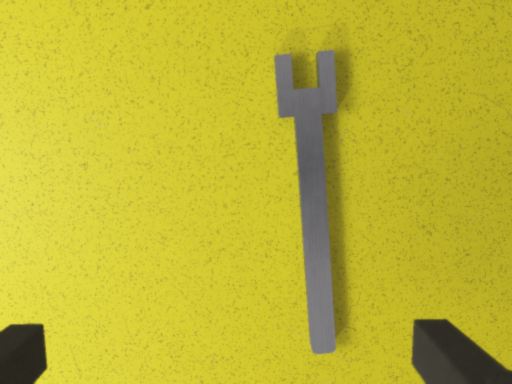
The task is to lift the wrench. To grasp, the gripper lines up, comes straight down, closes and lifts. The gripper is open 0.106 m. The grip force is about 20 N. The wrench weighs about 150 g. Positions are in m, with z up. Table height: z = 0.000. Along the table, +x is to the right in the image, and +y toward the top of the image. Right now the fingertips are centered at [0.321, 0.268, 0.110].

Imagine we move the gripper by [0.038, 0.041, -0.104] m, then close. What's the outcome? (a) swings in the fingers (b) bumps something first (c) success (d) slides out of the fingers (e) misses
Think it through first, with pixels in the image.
Open fingertips: [210, 171] and [412, 169]
Their height above the table: 0.005 m
Way in: clear.
The fingers overlap it by 0.003 m from their tips.
Width at the pads: 0.014 m
Once gripped, the pads press on it head-on.
Weight: about 150 g
Center of mass: [312, 195], 0.013 m horizontally from the middle of where it's gripped
The pads can hold that.
Answer: c
